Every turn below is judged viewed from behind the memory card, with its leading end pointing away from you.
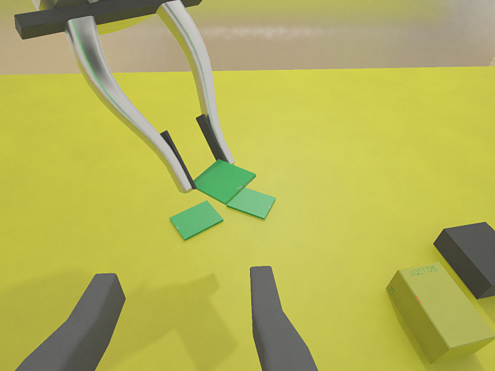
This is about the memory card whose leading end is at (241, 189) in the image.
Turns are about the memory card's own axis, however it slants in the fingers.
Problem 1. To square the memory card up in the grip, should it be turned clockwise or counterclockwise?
counterclockwise
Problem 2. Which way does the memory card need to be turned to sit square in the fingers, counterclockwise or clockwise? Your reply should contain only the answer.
counterclockwise
